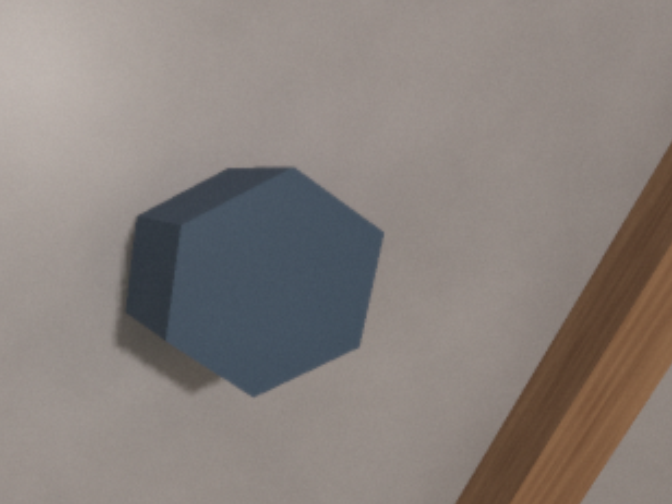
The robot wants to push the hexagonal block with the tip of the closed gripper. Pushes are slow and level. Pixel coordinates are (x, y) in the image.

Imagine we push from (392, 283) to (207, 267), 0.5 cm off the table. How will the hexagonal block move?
It slides along with almost no turn.
